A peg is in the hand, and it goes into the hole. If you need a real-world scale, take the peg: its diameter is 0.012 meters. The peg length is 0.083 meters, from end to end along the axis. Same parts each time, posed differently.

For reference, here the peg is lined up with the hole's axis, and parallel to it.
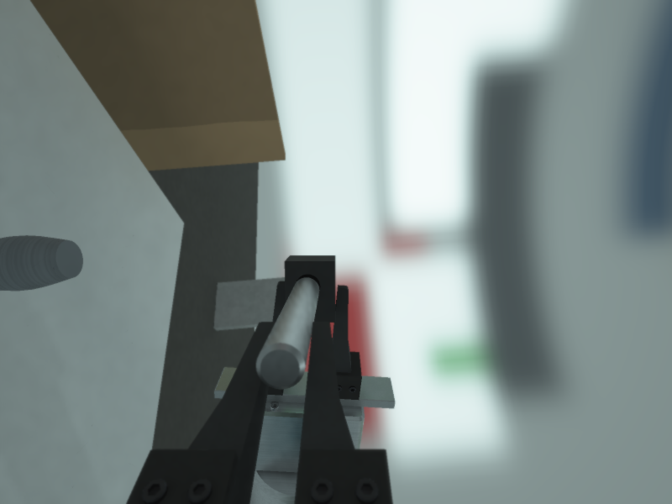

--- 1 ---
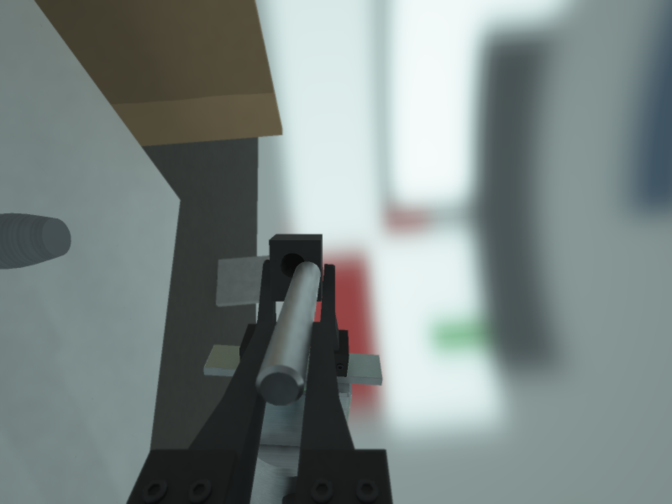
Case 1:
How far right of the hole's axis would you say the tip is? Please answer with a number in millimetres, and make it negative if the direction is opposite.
8

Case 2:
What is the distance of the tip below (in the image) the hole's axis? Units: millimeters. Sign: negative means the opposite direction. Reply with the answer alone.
2
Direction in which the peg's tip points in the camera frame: [0.01, -0.29, 0.96]
